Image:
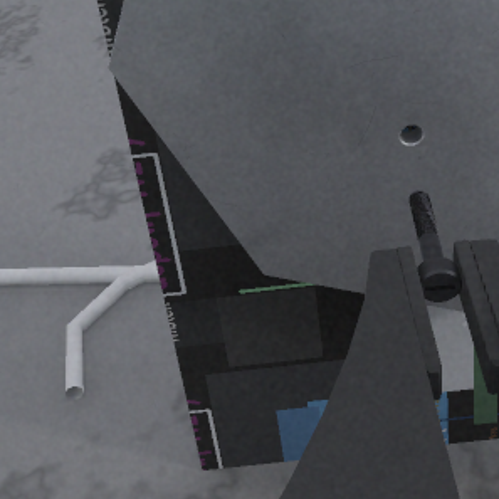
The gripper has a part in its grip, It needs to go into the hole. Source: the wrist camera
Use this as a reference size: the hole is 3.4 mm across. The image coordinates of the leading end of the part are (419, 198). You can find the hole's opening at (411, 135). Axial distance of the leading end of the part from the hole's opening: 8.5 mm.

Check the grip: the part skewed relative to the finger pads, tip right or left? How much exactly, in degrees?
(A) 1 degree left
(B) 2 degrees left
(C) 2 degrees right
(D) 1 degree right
C
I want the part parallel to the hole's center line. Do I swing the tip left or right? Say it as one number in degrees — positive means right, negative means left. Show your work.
Tip at (419, 198)
10 mm back along its center line: (430, 246)
If it were straight, that would be at (433, 246)
The difference has a component of 3.1 px left
At about 7.49 px/mm, that's 3.1 / 7.49 = 0.4 mm
Its back end leans asin(0.4 / 10) = 2° that way, so its tip points right
Final answer: -2
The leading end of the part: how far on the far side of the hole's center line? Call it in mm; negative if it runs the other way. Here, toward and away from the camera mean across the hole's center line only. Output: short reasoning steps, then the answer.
Tip at (419, 198), hole at (411, 135)
Gap along the axis ≈ 8.5 mm
Pushed straight in, it lands at (408, 161)
Its miss has a component of 24.7 px to the far side
Scale that way ≈ 5.29 px/mm
Offset = 24.7 / 5.29 = 4.7 mm
Final answer: 4.7
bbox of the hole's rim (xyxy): [400, 125, 422, 144]
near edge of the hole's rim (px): (408, 126)
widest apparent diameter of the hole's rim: 23 px
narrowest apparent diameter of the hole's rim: 18 px
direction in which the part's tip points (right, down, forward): [0.01, -0.48, 0.88]
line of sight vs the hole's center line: 38 degrees
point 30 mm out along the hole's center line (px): (458, 281)
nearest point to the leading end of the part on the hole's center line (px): (423, 170)
